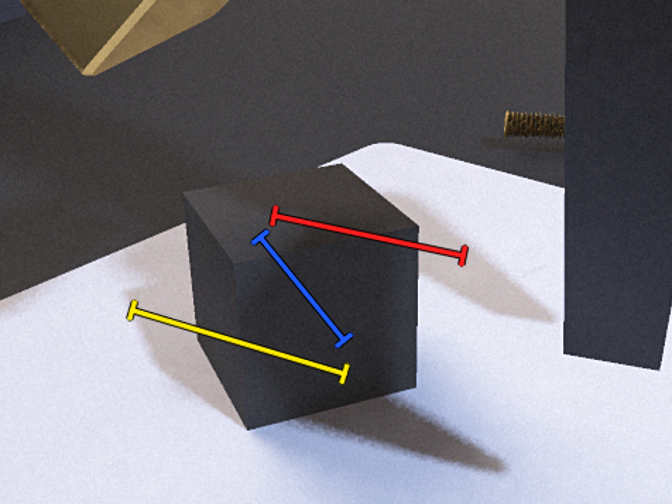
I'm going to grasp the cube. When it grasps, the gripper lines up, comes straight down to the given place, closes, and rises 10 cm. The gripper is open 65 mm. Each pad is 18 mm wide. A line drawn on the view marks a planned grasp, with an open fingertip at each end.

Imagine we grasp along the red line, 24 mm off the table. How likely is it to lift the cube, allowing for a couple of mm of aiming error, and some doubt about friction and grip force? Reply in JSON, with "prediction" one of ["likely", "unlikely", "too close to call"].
{"prediction": "unlikely"}
